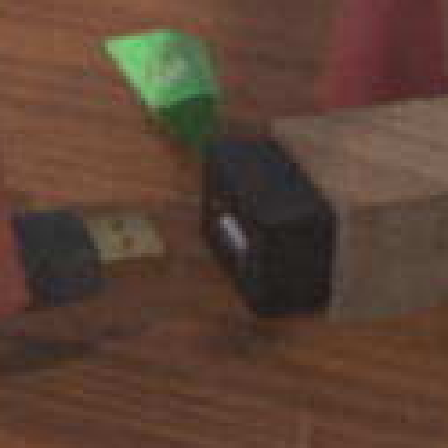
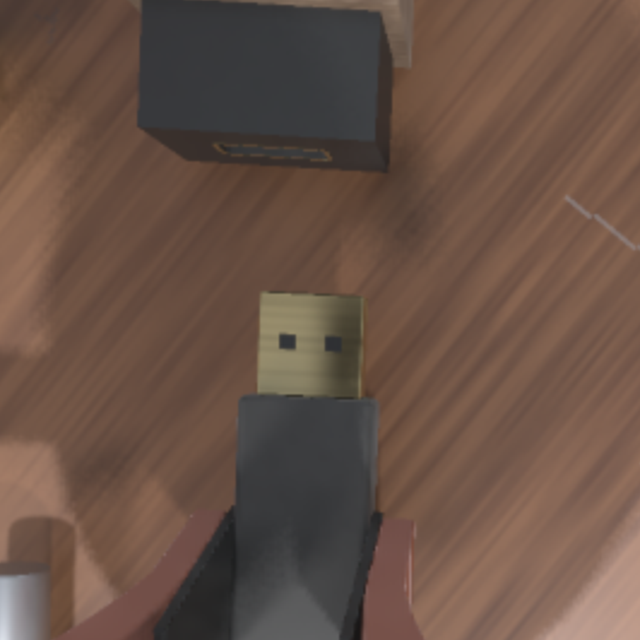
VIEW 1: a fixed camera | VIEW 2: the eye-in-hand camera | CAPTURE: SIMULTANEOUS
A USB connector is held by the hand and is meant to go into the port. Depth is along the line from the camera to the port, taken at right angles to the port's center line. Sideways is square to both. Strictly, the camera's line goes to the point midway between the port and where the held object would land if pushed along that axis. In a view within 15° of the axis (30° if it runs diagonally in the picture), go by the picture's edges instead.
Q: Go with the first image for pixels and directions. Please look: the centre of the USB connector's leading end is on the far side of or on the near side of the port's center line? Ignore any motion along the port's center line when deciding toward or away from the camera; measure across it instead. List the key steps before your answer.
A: The first image: tip at [153, 241], port at [229, 230]
The second image: tip at [315, 294], port at [273, 151]
Let g be the gap along the axis, d the offset away from the first image's camera, and s the offset downward in the first image
s ≈ -0.1 mm
In the first image it looks 13.1 mm out along the axis: 0.93 g + 0.36 d = 13.1
In the second image it looks 5.4 mm across the axis (right is positive): -0.68 d + 0.73 s = 5.4
Solving: g = 17.2 mm, d = -8.0 mm
So: Near side
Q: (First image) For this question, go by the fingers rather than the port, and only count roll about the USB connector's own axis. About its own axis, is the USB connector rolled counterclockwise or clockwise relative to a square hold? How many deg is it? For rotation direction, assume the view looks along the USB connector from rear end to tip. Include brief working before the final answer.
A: Across its tip, its midline runs from [153, 252] to [154, 229]
Square in the fingers, that would run from [153, 252] to [154, 229]
So it's rolled about 0°
So: 0 deg
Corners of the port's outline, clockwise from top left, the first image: [216, 198], [244, 237], [242, 263], [215, 223]
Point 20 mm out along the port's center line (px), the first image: [123, 247]
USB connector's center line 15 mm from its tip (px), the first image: [70, 254]
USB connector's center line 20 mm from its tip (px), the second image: [308, 464]
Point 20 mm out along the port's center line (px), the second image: [266, 318]
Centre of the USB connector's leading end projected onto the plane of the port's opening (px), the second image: [321, 146]
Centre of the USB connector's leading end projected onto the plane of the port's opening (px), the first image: [245, 227]
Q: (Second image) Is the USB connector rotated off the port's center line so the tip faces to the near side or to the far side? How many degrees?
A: 0 deg
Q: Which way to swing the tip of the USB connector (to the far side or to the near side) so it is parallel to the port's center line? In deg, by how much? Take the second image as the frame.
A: 0 deg
